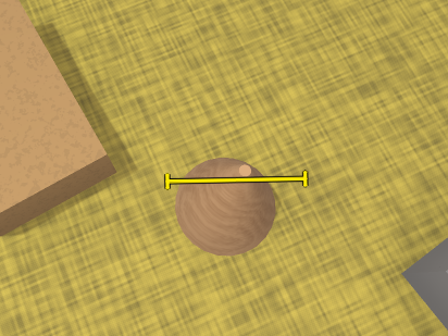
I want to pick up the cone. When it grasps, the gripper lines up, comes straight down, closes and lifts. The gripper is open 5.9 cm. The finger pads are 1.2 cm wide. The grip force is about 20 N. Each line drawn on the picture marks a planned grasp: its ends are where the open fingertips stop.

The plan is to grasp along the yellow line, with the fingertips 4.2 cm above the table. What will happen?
It's held firmly, and lifts cleanly.
